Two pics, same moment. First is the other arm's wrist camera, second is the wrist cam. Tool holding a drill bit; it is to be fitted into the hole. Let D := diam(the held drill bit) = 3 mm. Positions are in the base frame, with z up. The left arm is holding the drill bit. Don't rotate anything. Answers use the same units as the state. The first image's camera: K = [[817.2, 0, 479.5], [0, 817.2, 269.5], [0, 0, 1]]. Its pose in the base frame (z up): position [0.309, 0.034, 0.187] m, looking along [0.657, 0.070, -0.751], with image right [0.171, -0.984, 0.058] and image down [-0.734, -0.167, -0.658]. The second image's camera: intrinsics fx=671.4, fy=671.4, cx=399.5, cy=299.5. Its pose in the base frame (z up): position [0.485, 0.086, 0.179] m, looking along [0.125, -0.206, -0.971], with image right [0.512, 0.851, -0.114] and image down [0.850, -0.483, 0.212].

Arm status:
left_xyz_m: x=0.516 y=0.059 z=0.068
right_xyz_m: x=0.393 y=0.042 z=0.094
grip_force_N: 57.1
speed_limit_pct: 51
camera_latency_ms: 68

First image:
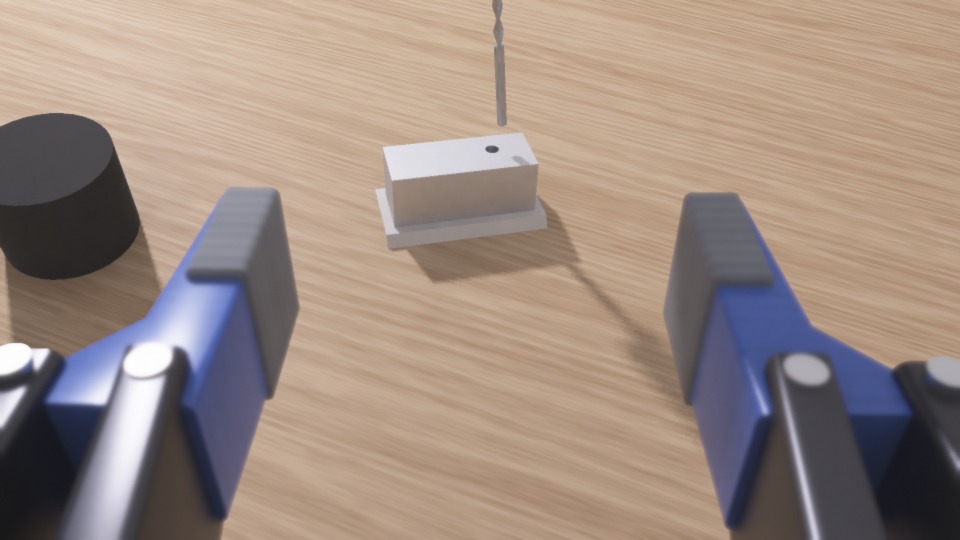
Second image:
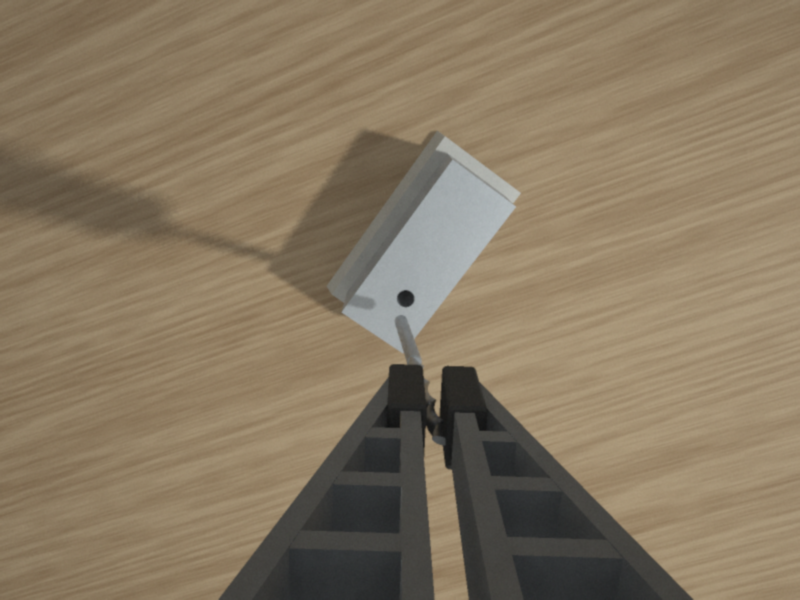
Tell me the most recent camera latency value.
68 ms
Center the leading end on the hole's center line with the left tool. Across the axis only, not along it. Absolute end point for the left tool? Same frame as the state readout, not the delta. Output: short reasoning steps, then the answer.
Now at x=0.516 y=0.059 z=0.068
Move by x=-0.002 y=0.003 z=0.000
x: 0.516 - 0.002 = 0.514
y: 0.059 + 0.003 = 0.062
z: 0.068 + 0.000 = 0.068
So: x=0.514 y=0.062 z=0.068
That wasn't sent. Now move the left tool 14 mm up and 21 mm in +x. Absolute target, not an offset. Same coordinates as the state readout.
x=0.537 y=0.059 z=0.082
